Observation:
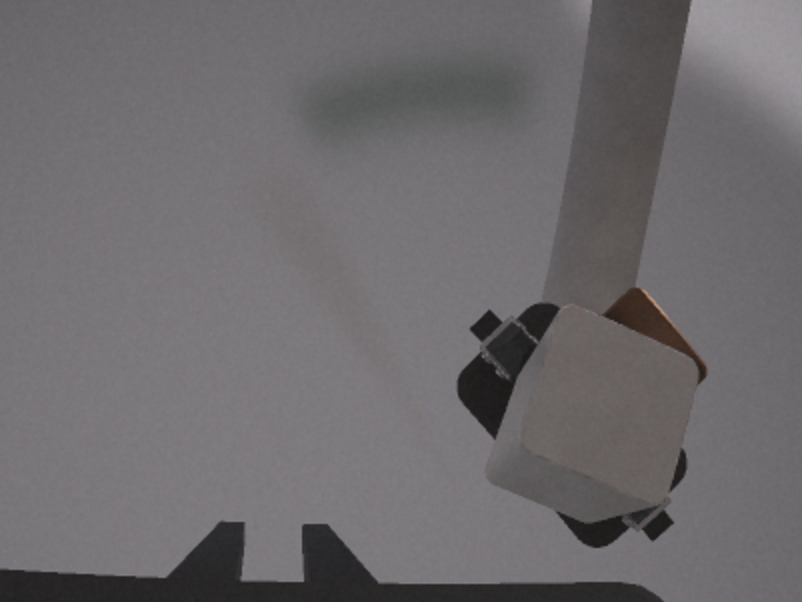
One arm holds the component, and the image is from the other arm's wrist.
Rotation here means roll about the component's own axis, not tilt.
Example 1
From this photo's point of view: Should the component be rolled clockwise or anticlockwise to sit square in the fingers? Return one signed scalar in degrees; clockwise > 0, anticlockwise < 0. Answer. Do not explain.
28
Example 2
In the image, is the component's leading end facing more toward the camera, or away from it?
Toward
